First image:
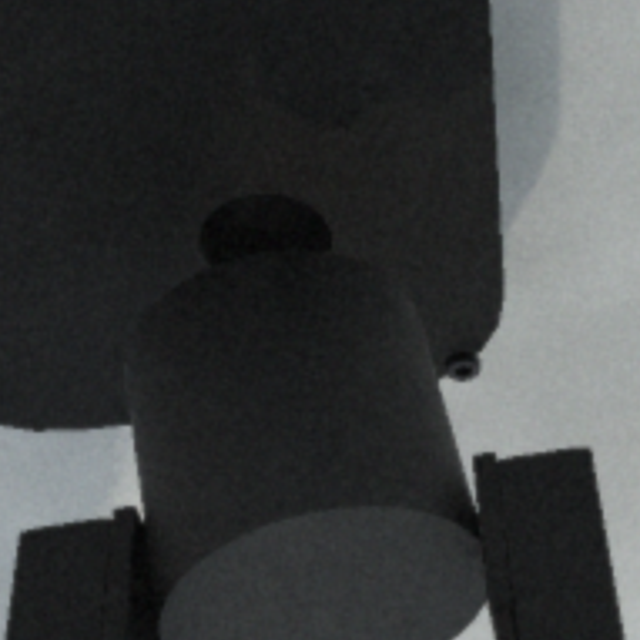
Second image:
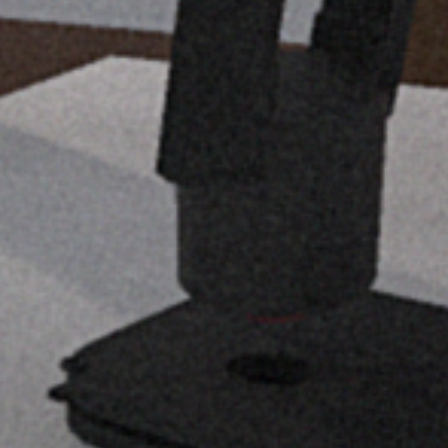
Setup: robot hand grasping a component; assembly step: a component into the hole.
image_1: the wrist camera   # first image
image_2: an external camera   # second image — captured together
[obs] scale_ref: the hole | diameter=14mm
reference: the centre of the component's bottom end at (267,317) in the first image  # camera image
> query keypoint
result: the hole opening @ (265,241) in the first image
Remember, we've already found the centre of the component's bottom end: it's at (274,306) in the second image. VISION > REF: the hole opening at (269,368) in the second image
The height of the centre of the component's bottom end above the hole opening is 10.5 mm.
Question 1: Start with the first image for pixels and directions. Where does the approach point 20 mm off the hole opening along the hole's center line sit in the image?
(269,390)

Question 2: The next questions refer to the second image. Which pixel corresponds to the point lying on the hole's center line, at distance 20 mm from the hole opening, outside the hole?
(279,247)

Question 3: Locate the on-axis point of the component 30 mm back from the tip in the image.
(279,122)

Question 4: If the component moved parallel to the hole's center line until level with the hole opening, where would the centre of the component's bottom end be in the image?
(269,368)

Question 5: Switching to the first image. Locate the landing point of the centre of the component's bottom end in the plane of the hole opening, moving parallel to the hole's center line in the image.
(265,242)

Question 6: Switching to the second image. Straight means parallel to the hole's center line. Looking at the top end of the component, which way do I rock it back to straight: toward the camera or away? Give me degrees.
Away from the camera, 8°

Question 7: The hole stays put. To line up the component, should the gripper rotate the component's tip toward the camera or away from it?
Rotate the tip 8° toward the camera.

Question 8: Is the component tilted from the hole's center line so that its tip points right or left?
Right
